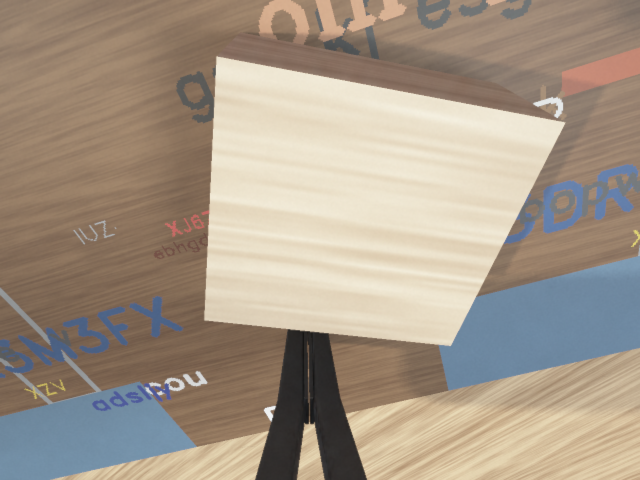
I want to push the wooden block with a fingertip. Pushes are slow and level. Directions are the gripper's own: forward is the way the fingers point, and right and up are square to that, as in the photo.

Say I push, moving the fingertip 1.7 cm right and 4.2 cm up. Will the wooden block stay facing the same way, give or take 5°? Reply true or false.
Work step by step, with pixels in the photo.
The push goes from [307, 339] to [374, 217].
In the photo, it goes mostly up.
The center of mass is at [352, 199]. Projected to the push's height, it's at [348, 181].
The push's line passes right of the center of mass.
Pushing up, right of the center of mass, turns it counterclockwise.
Answer: false
